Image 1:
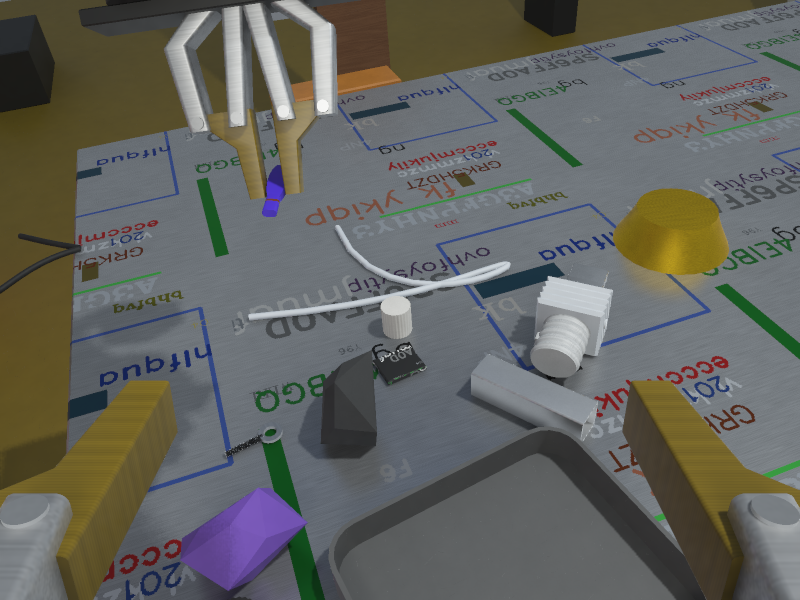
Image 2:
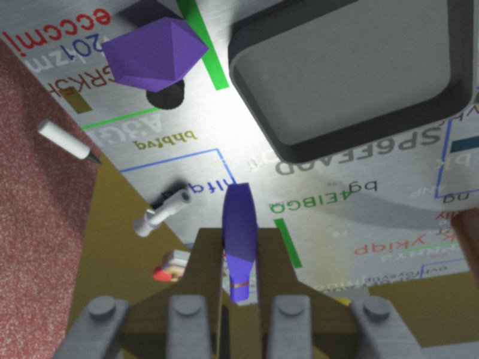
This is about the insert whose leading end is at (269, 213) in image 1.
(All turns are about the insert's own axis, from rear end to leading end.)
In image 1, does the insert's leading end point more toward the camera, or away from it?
toward
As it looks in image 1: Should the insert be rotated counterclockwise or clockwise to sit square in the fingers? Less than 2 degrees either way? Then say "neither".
counterclockwise
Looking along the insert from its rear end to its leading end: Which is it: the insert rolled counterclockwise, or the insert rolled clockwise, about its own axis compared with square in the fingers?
counterclockwise
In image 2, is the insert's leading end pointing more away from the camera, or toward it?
away
